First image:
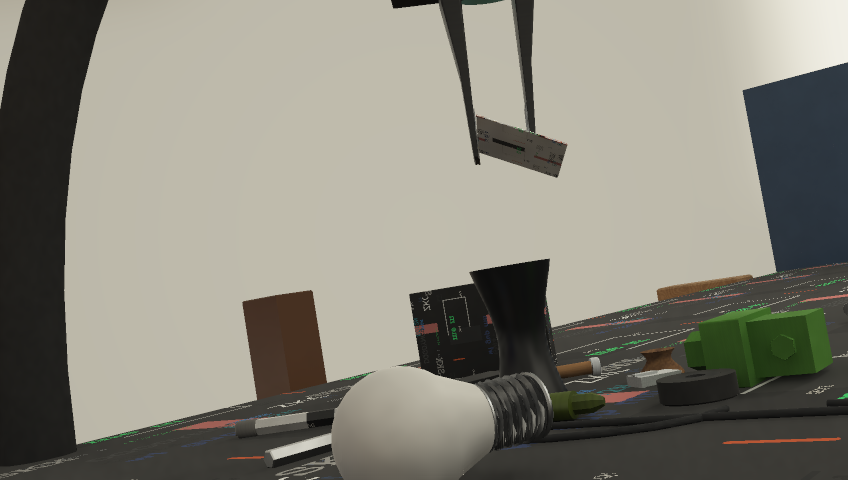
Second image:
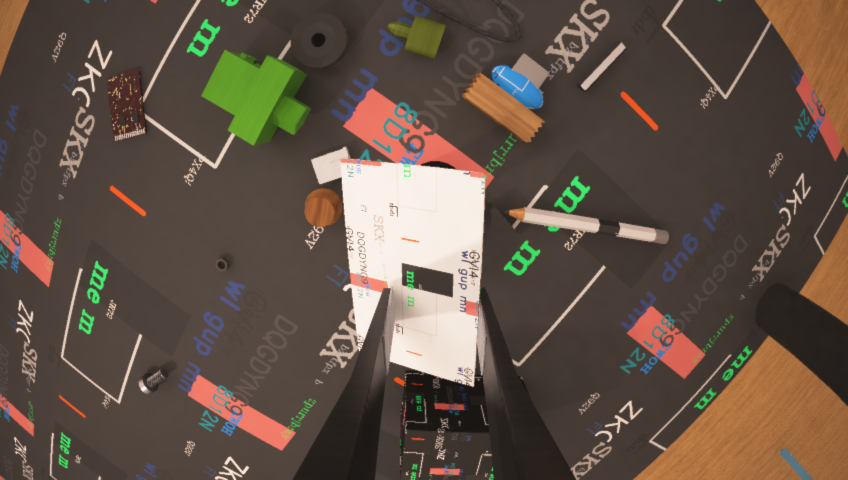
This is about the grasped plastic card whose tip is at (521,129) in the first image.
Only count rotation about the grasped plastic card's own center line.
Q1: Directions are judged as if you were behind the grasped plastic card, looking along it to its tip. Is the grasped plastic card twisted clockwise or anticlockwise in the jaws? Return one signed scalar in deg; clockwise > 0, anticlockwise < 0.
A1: -25
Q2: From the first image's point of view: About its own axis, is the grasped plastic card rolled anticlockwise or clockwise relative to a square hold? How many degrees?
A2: 25 degrees clockwise
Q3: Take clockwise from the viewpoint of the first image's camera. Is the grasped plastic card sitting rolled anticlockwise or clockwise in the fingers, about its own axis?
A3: clockwise
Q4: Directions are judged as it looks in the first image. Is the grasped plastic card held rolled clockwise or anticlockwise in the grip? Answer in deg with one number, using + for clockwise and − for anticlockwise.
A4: 25
